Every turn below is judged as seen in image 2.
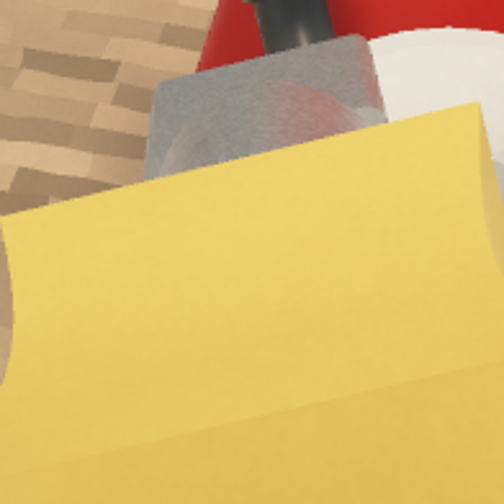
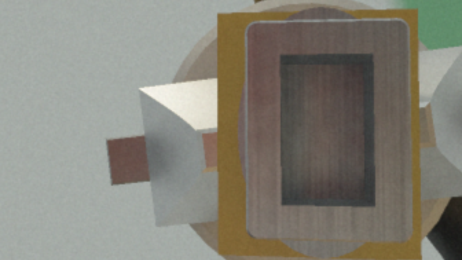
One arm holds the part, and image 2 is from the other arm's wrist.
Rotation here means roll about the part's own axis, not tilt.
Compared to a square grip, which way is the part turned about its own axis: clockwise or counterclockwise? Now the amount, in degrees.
7° clockwise

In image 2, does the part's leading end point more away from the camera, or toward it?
Toward

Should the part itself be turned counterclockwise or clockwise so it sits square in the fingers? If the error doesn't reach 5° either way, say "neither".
Counterclockwise
